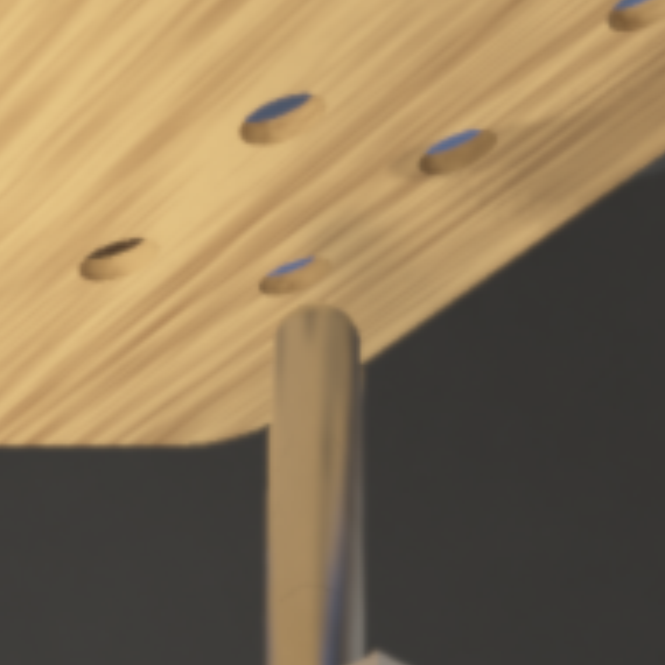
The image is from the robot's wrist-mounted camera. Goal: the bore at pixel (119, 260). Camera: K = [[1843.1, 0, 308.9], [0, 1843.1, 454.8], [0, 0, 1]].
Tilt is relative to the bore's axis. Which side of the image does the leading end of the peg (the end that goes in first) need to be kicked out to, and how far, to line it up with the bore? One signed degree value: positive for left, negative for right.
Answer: 16°
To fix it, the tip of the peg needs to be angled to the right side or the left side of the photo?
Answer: It needs to be angled to the left side.
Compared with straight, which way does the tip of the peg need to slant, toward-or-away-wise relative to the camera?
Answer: Toward the camera
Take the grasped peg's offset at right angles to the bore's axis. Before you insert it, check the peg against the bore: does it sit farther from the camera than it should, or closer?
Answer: Closer
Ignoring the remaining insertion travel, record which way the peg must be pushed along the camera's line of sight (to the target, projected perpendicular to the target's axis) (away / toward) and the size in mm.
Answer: Away, 5.2 mm
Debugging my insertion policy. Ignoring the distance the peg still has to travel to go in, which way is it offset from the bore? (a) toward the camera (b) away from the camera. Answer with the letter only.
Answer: a
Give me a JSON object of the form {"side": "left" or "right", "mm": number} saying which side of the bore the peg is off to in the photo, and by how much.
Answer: {"side": "right", "mm": 11.0}
